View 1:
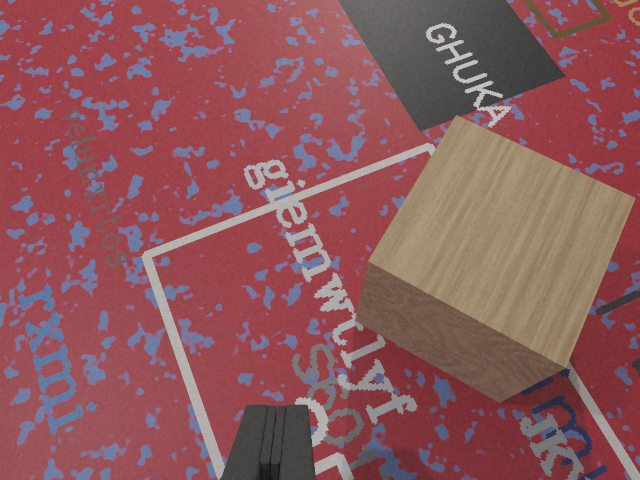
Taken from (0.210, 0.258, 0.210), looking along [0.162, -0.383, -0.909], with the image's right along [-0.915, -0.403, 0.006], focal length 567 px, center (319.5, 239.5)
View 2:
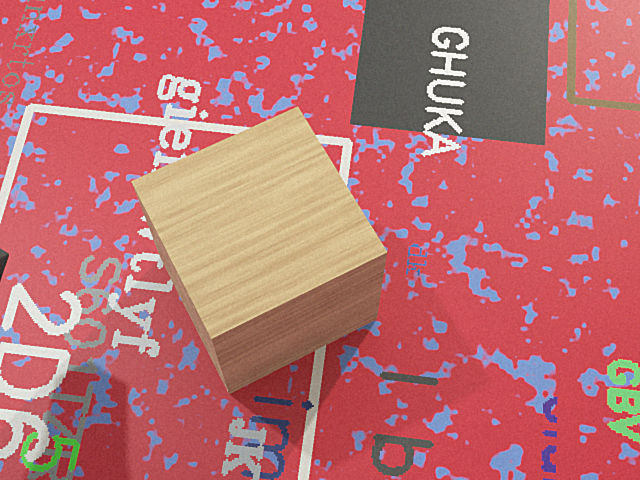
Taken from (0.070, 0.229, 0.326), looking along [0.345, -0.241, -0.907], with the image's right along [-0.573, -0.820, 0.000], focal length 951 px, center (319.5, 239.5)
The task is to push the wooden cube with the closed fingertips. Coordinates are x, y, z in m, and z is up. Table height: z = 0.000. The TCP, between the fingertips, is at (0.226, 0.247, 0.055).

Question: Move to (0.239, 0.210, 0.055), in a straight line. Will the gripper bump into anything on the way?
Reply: No

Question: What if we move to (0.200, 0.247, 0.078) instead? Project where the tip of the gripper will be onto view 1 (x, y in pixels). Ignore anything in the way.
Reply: (380, 470)

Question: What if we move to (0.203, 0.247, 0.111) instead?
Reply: (386, 454)
